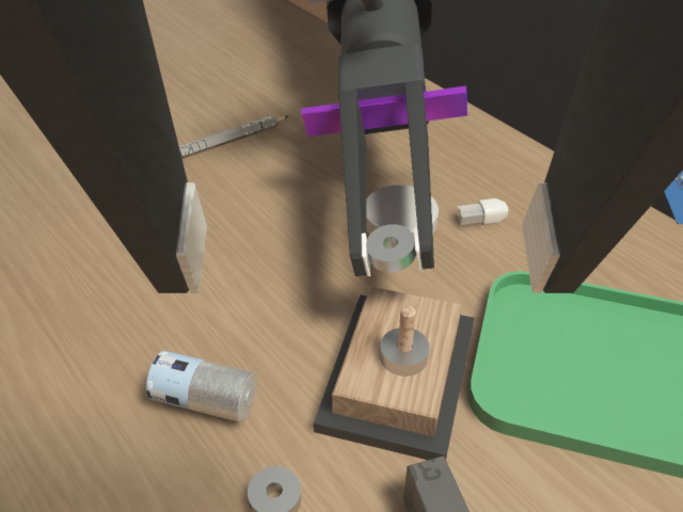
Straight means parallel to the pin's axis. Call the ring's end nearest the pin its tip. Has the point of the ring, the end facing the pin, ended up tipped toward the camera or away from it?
Away from it

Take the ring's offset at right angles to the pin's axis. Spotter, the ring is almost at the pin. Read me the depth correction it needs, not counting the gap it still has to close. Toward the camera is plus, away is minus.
+35.4 mm

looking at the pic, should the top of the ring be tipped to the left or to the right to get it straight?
right

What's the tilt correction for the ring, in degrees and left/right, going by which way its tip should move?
9° left

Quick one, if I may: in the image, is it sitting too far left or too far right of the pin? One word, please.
left
